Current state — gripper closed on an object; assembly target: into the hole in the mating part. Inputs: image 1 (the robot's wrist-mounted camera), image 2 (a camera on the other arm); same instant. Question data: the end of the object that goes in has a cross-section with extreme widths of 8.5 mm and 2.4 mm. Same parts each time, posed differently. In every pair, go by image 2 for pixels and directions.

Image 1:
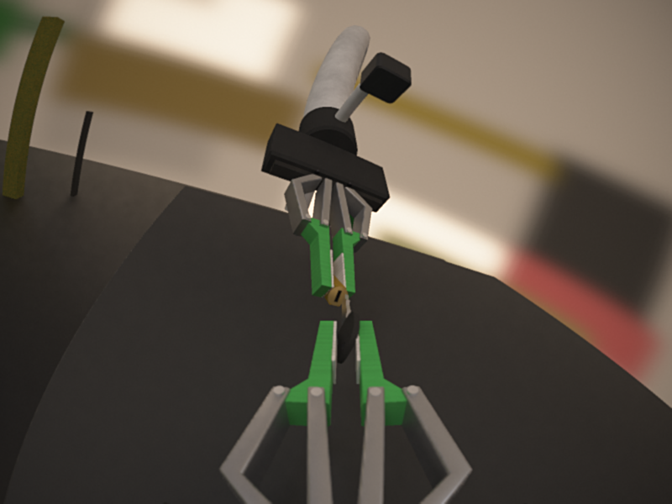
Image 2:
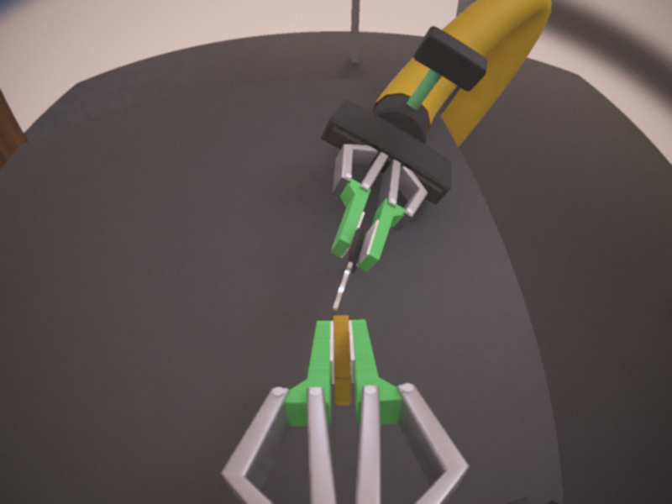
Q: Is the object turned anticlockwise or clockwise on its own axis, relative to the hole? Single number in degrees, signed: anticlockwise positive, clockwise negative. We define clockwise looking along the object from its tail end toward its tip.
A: -1
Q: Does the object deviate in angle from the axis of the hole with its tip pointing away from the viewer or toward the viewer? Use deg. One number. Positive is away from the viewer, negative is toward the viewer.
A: -12
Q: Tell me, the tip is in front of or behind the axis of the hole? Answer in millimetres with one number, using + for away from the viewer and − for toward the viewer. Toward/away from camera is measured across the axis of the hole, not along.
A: -3
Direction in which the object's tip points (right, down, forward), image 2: [-0.29, 0.72, -0.63]

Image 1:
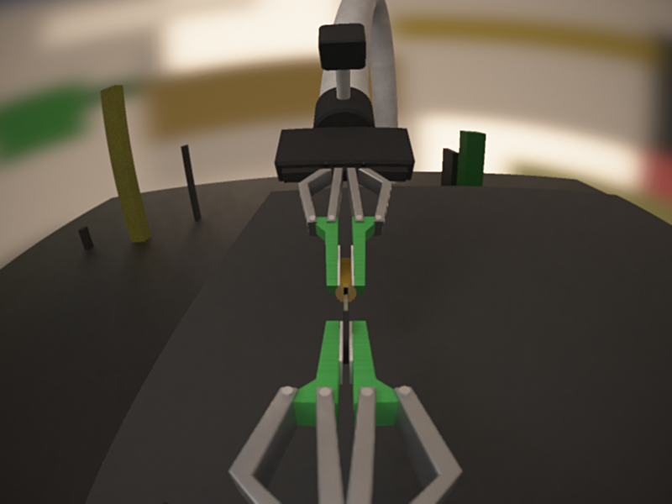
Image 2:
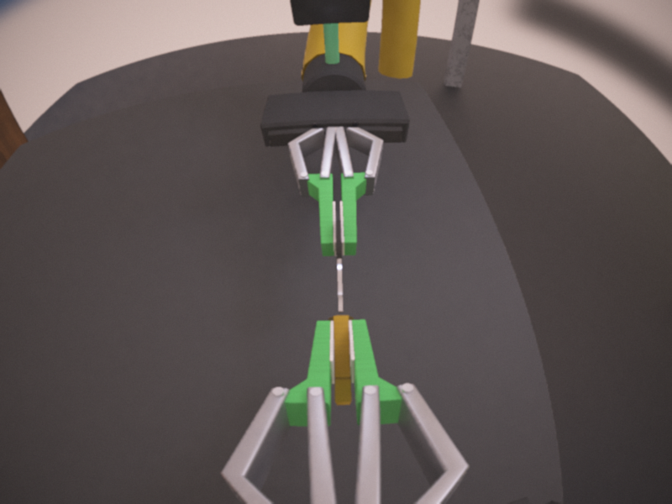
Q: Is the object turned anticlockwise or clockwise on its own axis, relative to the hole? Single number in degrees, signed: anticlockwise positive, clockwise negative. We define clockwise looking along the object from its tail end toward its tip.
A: 0
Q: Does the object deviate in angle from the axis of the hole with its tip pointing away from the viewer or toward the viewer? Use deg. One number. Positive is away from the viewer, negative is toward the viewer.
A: 0
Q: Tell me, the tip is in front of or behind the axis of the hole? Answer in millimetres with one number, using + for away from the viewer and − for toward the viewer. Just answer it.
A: 0
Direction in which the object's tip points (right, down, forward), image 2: [0.02, 0.87, -0.50]
